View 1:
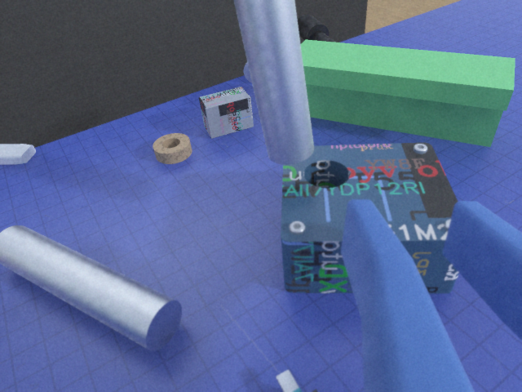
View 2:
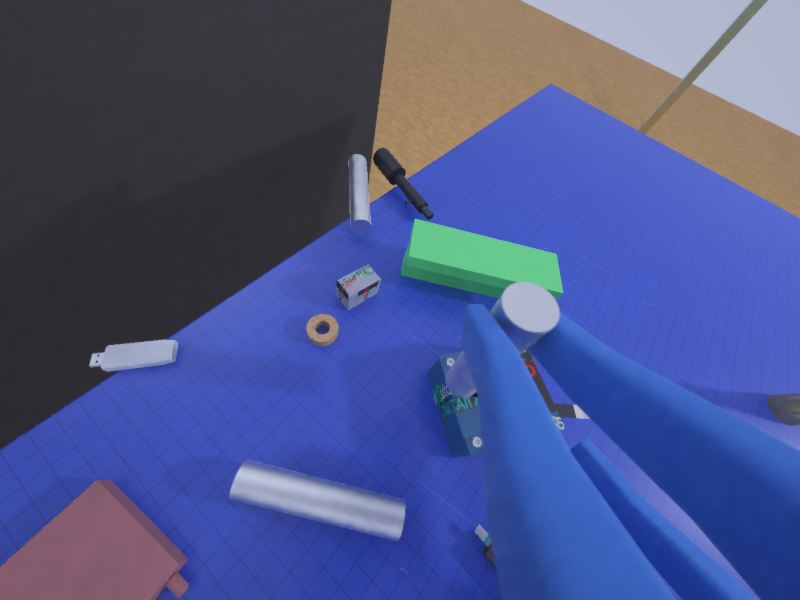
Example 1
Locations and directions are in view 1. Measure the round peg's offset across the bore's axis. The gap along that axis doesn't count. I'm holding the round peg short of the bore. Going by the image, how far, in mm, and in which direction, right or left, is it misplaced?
14 mm, left
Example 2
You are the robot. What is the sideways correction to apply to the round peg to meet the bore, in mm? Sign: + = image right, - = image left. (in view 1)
+14 mm
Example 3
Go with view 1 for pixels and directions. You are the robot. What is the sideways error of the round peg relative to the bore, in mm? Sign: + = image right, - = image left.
-14 mm
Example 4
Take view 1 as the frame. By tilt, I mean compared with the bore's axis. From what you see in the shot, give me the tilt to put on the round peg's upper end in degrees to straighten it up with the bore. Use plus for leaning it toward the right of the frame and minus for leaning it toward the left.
6.7°
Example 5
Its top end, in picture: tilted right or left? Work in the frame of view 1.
left
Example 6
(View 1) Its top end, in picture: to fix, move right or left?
right
